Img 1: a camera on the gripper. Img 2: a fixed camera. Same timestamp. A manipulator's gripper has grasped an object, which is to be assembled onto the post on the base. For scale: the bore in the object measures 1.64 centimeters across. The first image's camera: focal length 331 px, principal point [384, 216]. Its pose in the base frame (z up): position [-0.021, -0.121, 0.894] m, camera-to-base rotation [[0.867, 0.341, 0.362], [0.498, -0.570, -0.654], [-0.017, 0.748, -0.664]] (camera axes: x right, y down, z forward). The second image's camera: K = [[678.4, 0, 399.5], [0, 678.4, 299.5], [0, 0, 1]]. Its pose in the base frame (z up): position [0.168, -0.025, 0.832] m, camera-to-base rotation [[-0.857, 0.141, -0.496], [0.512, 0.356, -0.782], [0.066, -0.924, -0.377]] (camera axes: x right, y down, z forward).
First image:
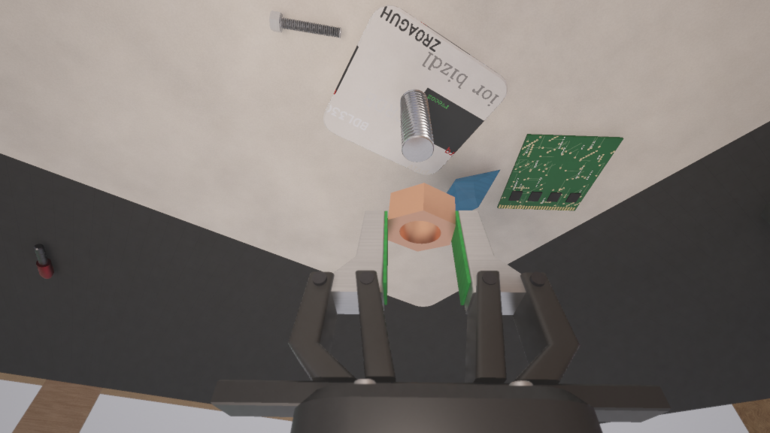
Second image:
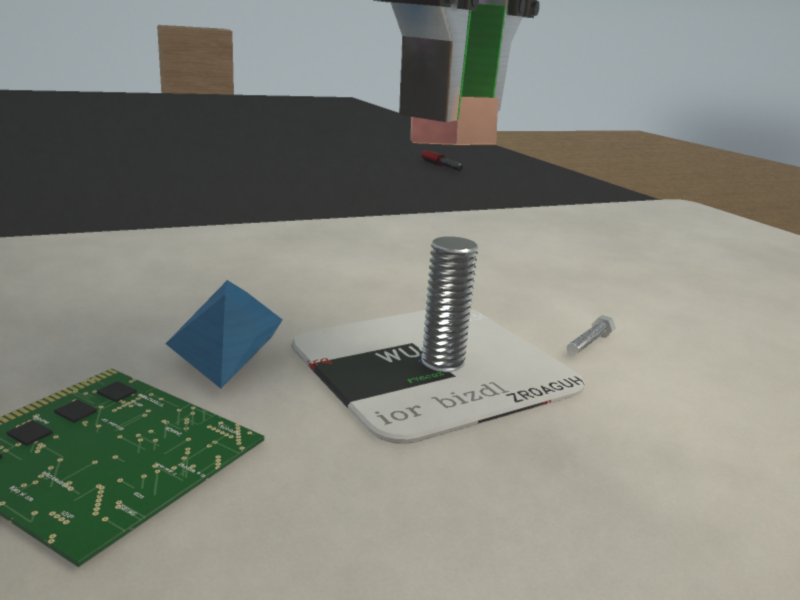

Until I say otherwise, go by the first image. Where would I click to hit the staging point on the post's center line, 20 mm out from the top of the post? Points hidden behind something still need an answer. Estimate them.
[420, 178]
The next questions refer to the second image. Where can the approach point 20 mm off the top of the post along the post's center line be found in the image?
[461, 183]
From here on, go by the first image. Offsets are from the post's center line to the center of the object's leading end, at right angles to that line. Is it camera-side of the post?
No.
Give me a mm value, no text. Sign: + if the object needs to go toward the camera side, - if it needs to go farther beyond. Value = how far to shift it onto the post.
4.4
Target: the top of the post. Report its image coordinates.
[417, 150]
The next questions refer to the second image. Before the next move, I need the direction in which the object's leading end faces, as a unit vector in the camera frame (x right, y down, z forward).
[-0.02, 0.96, 0.27]
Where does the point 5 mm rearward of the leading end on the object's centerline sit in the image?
[452, 126]
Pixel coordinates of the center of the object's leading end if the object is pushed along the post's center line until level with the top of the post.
[442, 240]
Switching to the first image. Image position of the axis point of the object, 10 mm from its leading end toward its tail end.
[420, 225]
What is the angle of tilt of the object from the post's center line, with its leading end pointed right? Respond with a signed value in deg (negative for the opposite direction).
5.2
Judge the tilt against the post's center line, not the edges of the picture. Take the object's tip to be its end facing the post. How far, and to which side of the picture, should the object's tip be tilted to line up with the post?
5.2° to the left
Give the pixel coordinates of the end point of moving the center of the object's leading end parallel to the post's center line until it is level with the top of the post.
[417, 157]
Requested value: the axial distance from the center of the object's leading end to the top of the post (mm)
32.2 mm
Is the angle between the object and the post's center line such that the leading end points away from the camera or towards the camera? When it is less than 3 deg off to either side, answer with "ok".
Towards
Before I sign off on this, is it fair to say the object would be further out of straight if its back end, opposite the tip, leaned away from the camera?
Yes
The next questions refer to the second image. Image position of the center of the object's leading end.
[451, 142]
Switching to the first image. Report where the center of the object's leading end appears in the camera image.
[421, 205]
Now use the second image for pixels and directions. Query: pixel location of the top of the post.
[455, 242]
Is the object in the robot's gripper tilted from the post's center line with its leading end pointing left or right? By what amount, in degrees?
Right, 3.4 deg
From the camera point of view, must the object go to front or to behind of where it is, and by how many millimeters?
To front, 1.7 mm
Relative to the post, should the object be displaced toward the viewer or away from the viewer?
Toward the viewer
